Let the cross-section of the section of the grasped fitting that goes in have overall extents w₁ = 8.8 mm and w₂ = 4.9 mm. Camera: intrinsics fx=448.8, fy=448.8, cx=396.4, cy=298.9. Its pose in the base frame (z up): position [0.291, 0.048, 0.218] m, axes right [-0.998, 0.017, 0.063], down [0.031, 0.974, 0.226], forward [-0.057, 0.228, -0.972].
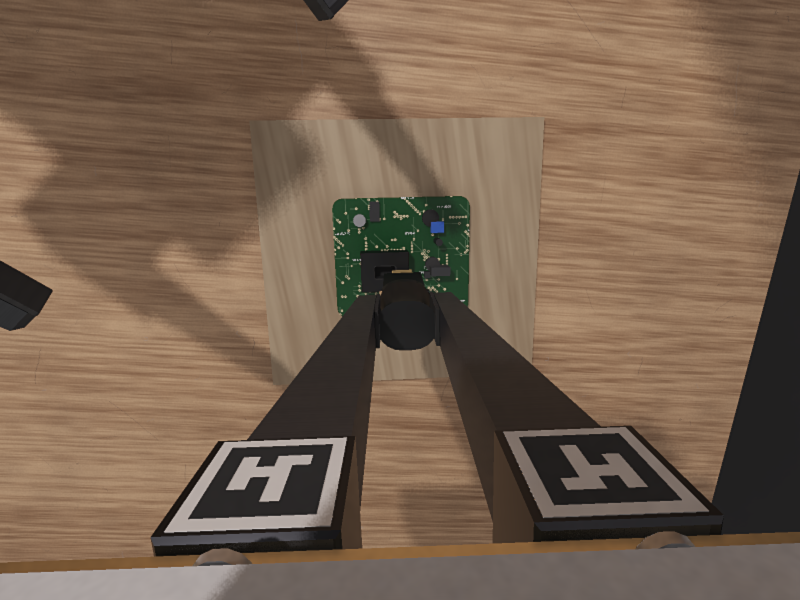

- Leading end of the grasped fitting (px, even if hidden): (402, 275)
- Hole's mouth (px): (385, 272)
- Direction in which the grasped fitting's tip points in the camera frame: [-0.01, -0.26, 0.96]
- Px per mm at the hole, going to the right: 2.2
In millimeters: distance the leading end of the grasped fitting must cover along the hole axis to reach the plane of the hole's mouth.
Can't tell exactly from nearly end-on: about 1 to 22 mm. A look from the side would settle it.
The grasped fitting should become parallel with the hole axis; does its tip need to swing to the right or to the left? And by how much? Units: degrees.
Left, 3 degrees
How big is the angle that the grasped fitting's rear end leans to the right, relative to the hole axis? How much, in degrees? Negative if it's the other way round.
-3
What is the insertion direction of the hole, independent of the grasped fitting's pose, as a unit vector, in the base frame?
[0.00, 0.00, -1.00]
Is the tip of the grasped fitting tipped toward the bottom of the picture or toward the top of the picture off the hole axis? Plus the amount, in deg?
Up, 2 degrees
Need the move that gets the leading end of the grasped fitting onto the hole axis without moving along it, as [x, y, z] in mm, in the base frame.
[7.3, -0.3, 0.0]
